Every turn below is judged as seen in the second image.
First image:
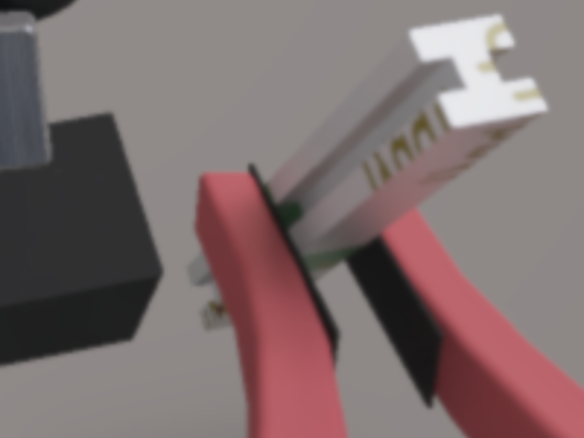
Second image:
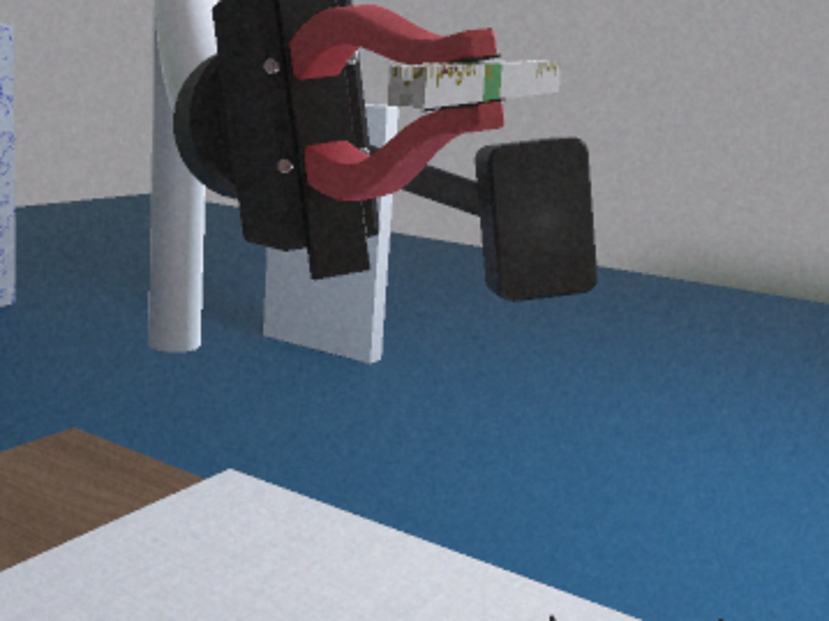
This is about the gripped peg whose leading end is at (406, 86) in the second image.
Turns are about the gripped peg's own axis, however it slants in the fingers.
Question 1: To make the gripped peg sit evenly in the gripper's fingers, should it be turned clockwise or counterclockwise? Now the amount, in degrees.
Counterclockwise, 11°
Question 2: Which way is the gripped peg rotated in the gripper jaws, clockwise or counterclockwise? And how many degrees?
Clockwise, 11°
